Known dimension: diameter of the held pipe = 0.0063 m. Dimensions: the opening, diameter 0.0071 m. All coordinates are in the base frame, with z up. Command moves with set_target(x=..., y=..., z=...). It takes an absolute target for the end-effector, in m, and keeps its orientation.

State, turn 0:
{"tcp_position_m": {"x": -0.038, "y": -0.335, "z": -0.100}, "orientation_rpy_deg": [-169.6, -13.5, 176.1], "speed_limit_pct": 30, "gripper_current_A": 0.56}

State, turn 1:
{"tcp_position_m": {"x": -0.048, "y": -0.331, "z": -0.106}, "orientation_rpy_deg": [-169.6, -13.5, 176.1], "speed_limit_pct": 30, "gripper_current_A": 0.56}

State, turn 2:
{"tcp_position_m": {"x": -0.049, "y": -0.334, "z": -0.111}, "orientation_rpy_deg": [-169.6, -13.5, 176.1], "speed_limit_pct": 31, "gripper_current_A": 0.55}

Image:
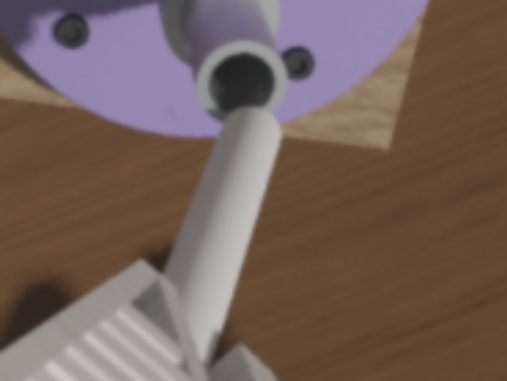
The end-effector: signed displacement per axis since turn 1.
{"x": -0.001, "y": -0.003, "z": -0.005}
